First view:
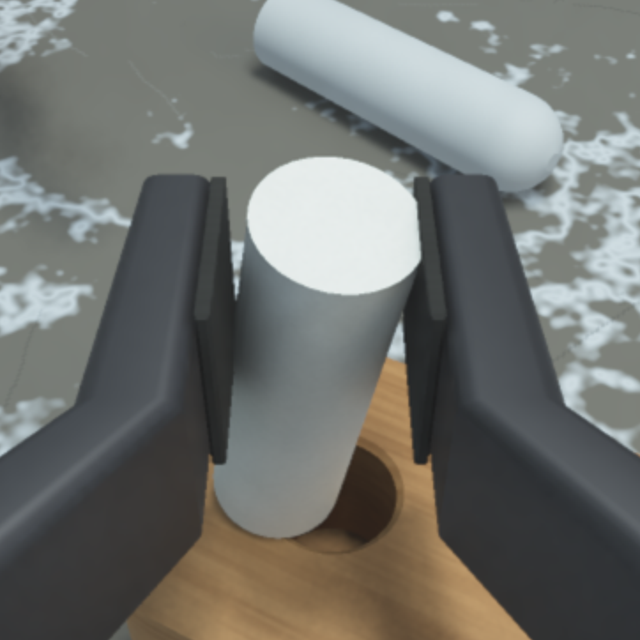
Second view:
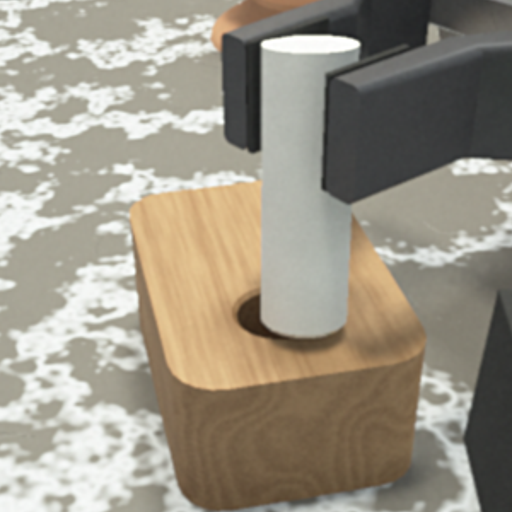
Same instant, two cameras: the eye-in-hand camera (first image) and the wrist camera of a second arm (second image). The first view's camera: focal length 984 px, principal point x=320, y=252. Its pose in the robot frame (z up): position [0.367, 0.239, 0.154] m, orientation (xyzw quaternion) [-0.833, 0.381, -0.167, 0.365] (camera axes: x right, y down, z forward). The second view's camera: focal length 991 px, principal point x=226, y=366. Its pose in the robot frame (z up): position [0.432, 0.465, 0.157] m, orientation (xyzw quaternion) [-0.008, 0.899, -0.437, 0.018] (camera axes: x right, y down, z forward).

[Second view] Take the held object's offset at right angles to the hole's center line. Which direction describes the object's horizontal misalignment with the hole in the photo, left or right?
Right
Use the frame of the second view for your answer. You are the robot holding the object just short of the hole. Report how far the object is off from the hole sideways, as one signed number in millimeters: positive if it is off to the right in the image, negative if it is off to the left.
+5.2 mm
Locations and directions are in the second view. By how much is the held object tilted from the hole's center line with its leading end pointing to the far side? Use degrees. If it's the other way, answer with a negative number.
-11
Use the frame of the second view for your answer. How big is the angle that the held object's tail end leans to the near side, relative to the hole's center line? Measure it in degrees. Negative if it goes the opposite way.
-11
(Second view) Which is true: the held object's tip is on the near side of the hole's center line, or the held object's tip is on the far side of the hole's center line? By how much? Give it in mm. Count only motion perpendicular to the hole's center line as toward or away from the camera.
Near side, 6.1 mm
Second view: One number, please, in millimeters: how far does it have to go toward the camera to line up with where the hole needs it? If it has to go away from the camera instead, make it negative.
-6.1 mm
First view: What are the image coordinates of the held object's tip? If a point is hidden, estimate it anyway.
x=275, y=480
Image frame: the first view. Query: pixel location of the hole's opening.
x=332, y=489
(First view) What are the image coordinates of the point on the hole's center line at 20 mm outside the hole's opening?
x=333, y=400
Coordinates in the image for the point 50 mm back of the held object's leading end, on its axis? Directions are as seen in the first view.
x=328, y=259
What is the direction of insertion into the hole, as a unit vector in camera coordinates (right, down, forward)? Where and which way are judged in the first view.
[0.00, 0.73, 0.68]
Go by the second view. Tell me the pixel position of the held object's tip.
x=303, y=321
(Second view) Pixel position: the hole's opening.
x=279, y=311
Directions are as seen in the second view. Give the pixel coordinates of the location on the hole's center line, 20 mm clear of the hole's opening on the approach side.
x=280, y=230
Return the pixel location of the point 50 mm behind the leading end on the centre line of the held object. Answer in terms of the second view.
x=309, y=77
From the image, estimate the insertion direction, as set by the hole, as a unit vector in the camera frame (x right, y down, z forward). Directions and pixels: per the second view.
[0.03, 0.79, 0.62]
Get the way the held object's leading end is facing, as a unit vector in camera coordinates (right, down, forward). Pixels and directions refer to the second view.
[0.01, 0.89, 0.45]
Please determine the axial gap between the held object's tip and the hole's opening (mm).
1.7 mm
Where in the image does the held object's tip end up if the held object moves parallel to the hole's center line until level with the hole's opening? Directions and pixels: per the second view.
x=303, y=328
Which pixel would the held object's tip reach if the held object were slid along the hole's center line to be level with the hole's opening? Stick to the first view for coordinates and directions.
x=276, y=487
